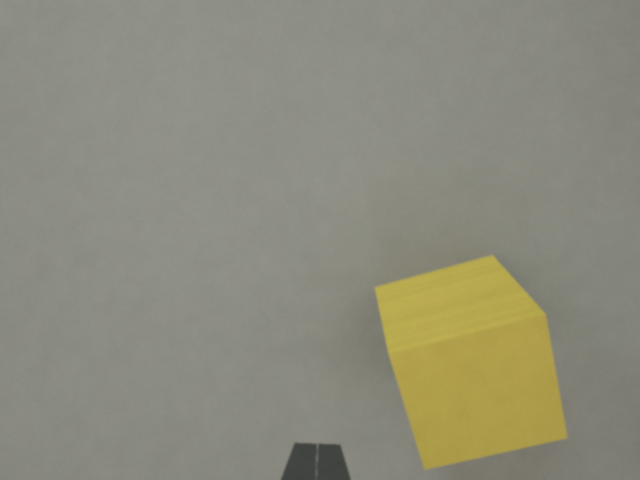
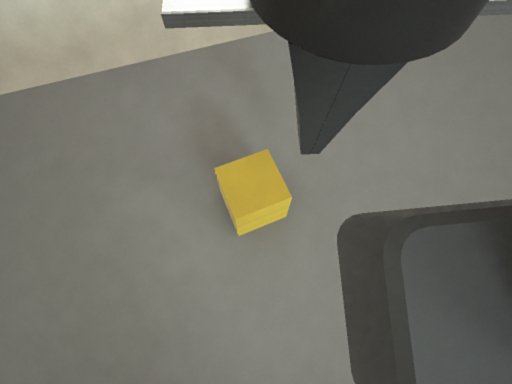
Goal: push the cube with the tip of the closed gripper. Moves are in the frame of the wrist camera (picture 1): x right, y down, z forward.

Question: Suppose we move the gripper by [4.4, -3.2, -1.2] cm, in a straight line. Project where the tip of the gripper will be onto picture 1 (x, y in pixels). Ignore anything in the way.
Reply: [499, 355]

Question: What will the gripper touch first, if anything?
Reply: The cube

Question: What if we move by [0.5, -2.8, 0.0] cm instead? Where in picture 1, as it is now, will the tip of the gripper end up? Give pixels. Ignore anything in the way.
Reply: [335, 355]

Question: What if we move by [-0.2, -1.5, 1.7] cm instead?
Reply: [309, 386]

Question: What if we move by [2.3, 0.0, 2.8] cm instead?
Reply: [387, 420]

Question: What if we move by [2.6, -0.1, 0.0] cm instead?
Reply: [413, 456]
